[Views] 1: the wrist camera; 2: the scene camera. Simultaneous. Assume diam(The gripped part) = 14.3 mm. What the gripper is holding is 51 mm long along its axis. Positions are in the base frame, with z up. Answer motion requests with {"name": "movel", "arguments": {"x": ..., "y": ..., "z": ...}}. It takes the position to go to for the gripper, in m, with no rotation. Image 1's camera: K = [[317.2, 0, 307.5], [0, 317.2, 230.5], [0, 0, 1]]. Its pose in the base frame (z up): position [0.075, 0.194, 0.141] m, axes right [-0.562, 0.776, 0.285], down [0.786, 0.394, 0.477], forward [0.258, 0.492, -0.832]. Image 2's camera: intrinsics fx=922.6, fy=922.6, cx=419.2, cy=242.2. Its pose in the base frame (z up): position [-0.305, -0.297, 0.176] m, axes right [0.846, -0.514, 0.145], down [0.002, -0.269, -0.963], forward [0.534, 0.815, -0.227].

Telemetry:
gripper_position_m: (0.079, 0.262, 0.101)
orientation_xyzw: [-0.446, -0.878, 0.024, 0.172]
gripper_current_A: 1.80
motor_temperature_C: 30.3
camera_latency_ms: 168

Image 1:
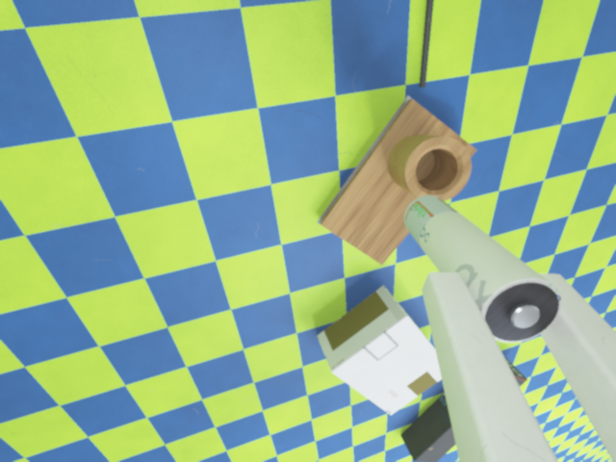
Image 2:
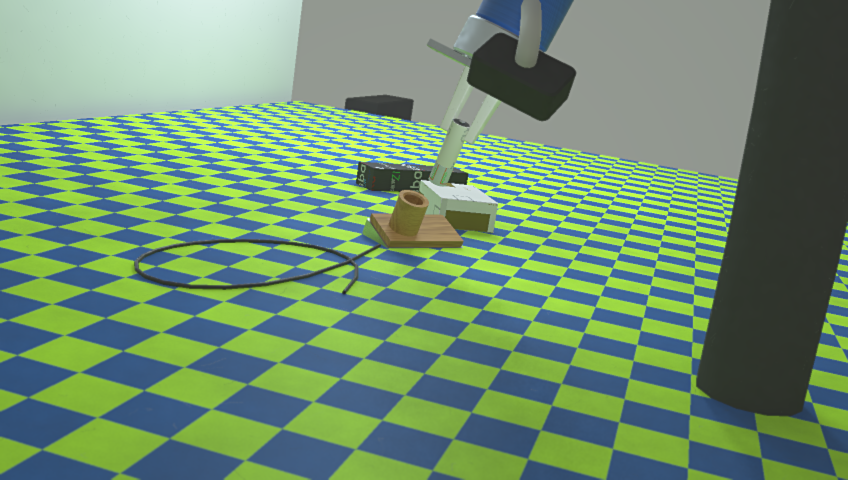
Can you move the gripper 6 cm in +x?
{"name": "movel", "arguments": {"x": 0.139, "y": 0.262, "z": 0.101}}
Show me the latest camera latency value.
168 ms
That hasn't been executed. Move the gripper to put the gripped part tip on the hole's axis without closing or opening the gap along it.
{"name": "movel", "arguments": {"x": 0.064, "y": 0.262, "z": 0.101}}
